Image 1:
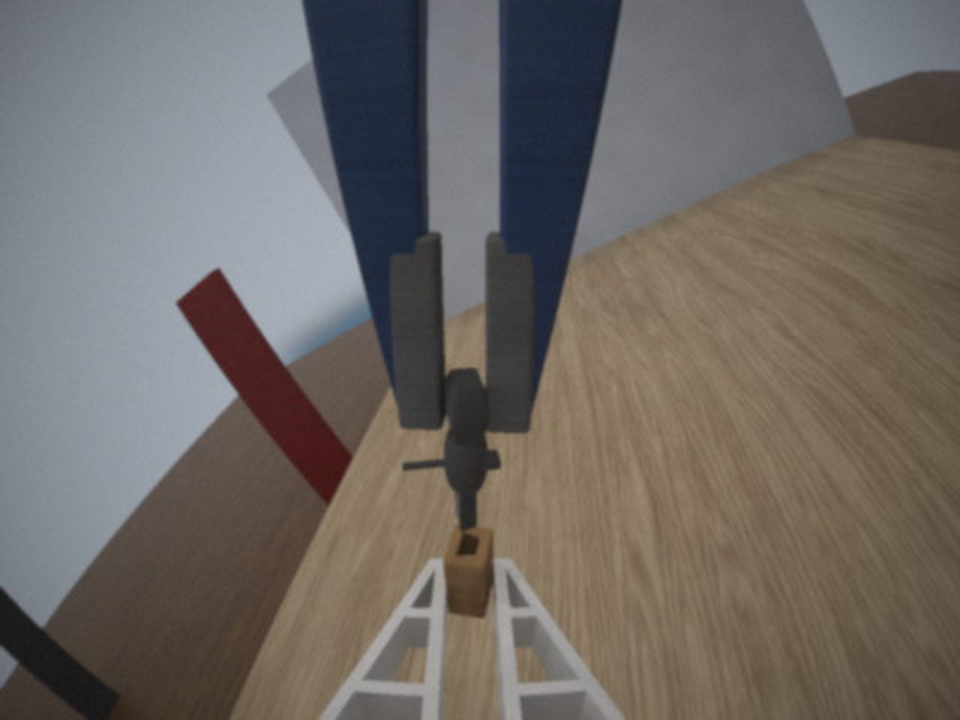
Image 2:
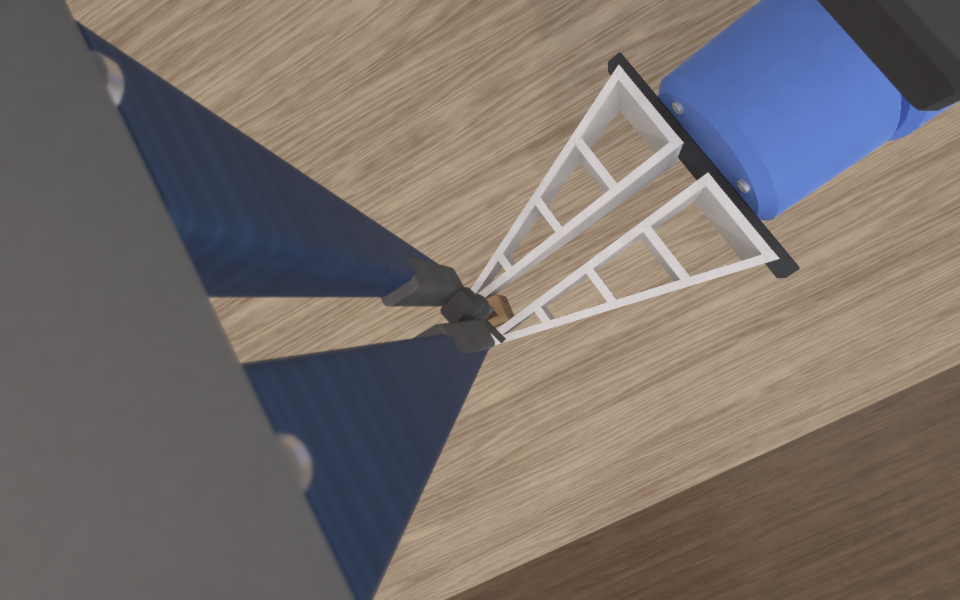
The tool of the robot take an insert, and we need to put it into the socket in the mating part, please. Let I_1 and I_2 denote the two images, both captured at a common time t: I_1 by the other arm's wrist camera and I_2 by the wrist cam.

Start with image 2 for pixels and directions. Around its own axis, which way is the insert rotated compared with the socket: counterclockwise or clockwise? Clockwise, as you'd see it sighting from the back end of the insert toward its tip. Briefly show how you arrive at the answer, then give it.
Across its tip, its midline runs from (476, 319) to (491, 304)
Matched to the socket, that would run from (474, 316) to (493, 308)
So it's rolled about 22° counterclockwise
Final answer: Counterclockwise
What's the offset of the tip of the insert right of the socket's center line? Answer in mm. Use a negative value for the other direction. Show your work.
Tip at (483, 312), socket at (485, 314)
Gap along the axis ≈ 10.5 mm
Pushed straight in, it lands at (489, 312)
Its miss has a component of 4.1 px right
Scale that way ≈ 2.6 px/mm
Offset = 4.1 / 2.6 = 1.6 mm
Final answer: 1.6
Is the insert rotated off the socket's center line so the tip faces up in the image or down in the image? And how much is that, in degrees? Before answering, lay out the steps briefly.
Tip at (483, 312)
30 mm back along its center line: (464, 308)
If it were straight, that would be at (464, 312)
The difference has a component of 3.5 px up in the image
At about 3.4 px/mm, that's 3.5 / 3.4 = 1.0 mm
Its back end leans asin(1.0 / 30) = 2° that way, so its tip points down in the image
Final answer: Down, 2 degrees
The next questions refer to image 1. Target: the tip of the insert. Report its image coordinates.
(466, 520)
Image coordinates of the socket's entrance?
(468, 544)
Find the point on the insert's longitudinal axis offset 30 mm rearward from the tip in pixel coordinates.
(465, 418)
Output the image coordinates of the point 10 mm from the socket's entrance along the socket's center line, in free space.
(467, 517)
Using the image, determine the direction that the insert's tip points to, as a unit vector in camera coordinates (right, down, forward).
[-0.01, 0.89, 0.45]
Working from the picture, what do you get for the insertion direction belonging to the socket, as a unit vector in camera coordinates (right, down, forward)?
[0.01, 0.90, 0.43]
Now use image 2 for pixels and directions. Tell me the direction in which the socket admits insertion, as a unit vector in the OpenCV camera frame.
[0.19, 0.04, 0.98]
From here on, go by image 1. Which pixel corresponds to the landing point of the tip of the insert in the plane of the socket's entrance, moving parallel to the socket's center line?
(467, 549)
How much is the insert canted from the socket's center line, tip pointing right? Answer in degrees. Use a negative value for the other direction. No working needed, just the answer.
-1
